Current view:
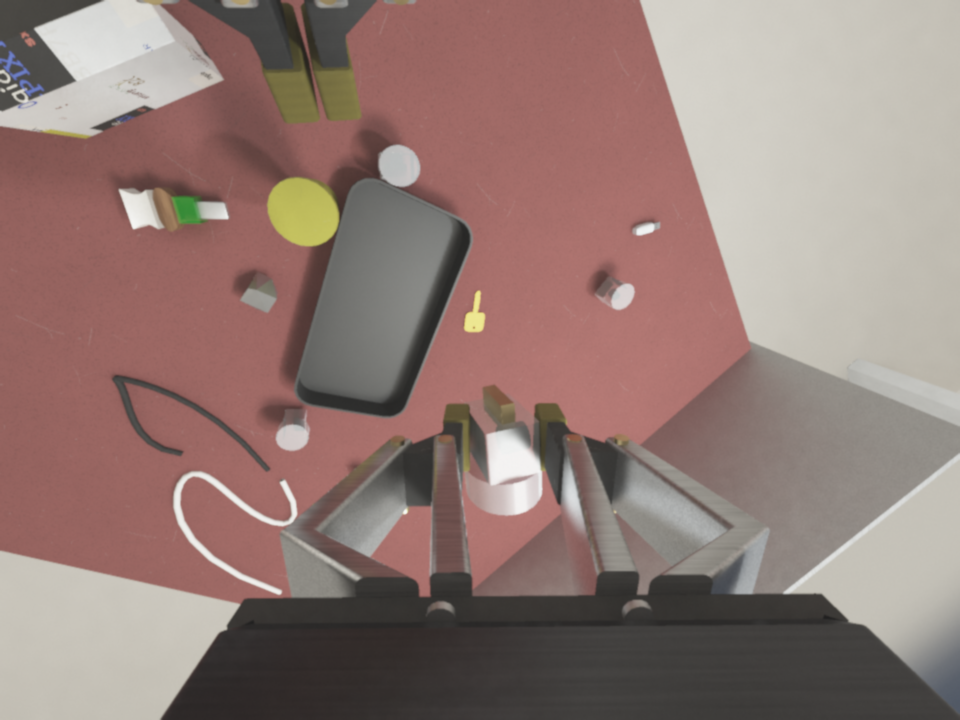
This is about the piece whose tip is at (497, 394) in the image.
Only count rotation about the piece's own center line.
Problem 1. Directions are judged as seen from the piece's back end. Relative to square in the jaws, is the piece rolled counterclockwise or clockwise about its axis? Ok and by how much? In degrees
clockwise, 18°
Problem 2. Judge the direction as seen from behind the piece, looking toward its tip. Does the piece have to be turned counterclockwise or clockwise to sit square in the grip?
counterclockwise
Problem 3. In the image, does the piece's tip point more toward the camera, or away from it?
toward
